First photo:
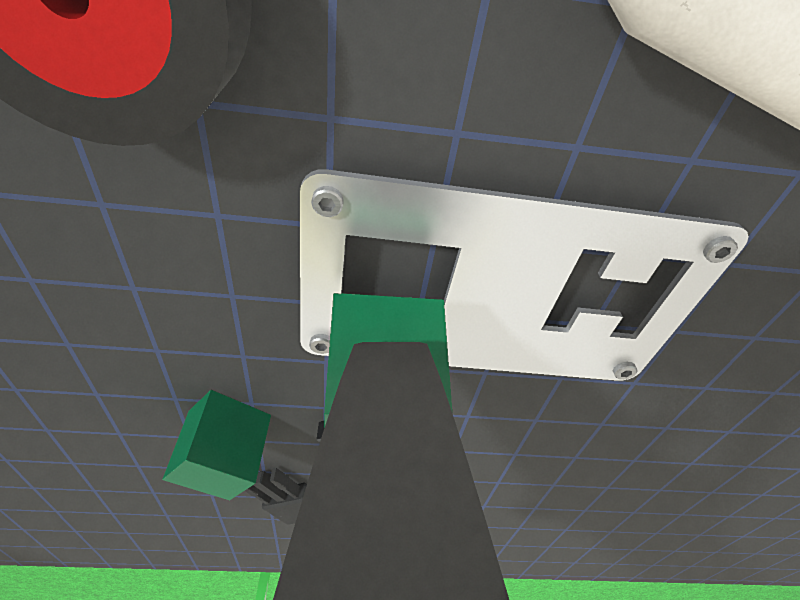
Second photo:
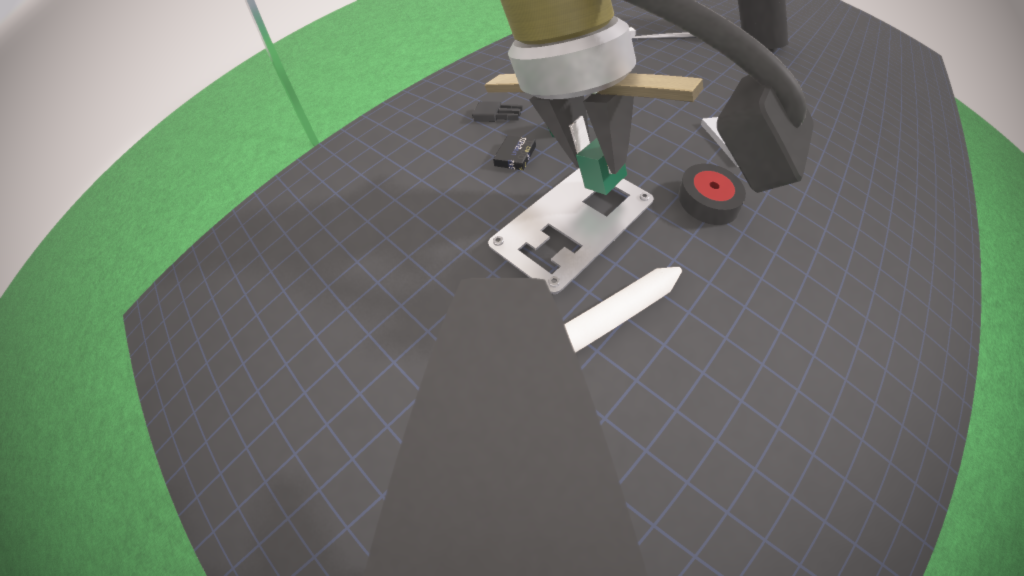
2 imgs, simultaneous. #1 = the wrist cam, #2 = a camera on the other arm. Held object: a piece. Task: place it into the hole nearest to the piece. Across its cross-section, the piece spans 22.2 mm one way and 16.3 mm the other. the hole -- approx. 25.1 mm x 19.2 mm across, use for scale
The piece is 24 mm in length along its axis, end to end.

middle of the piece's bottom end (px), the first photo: (385, 315)
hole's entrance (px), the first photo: (398, 275)
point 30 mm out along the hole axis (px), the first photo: (399, 383)
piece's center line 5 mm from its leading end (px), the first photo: (385, 336)
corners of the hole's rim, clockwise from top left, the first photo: (345, 234), (461, 248), (443, 310), (340, 300)
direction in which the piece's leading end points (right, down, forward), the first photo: [-0.01, -0.85, 0.52]
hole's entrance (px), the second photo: (606, 198)
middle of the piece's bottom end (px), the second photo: (606, 181)
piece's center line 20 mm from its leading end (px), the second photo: (599, 153)
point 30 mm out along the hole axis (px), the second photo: (609, 160)
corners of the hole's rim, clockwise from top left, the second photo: (581, 201), (606, 181), (630, 195), (606, 216)
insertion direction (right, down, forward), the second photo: [0.10, 0.55, 0.83]
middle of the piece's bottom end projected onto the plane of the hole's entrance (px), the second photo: (605, 194)
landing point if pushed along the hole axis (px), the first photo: (385, 283)
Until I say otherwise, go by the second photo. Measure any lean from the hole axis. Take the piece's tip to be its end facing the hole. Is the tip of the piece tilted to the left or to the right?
The tip is tilted to the right.
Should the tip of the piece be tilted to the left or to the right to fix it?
The tip should be tilted to the left.
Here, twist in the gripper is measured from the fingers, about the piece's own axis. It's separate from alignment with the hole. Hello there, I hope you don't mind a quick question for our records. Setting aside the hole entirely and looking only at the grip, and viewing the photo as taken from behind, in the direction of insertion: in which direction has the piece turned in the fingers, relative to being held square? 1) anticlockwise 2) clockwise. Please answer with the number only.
2
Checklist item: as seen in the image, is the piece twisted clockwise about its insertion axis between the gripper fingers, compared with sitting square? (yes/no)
Yes
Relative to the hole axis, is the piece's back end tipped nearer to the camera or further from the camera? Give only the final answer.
further
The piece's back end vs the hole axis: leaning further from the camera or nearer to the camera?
further
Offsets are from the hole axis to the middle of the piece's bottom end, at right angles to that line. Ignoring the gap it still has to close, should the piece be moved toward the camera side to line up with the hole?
Yes
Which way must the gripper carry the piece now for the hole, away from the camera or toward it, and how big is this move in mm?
Toward the camera, 3.6 mm.
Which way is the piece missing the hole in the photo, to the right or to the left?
It's missing it to the left.
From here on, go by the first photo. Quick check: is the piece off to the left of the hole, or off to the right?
It's off to the left.
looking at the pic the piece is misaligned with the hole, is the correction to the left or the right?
to the right
